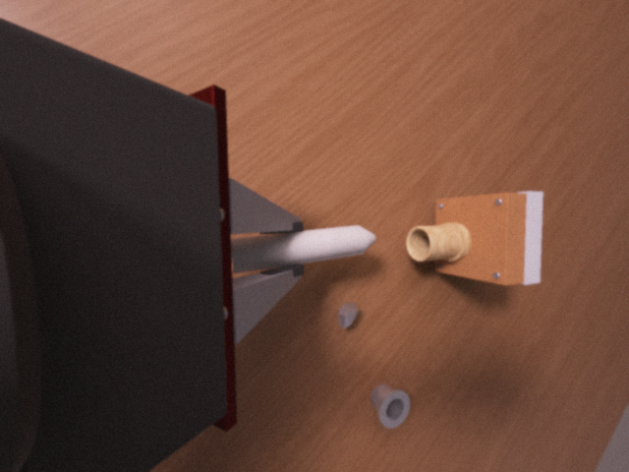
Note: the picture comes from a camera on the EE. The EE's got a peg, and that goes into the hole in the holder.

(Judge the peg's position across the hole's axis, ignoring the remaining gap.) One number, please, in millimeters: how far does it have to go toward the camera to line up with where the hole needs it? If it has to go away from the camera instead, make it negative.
-8.2 mm
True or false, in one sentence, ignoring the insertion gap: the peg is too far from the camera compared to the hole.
False, it is not too far from the camera.
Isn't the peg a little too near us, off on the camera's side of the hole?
Yes
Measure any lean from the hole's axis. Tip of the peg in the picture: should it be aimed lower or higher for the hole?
lower
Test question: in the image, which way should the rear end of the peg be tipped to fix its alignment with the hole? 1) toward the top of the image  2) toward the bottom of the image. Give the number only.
1
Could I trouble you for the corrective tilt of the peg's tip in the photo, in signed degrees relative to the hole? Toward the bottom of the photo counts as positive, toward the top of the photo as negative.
+3.9°
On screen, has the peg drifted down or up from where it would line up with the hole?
Up
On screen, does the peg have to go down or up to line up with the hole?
Down
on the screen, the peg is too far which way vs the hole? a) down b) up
b
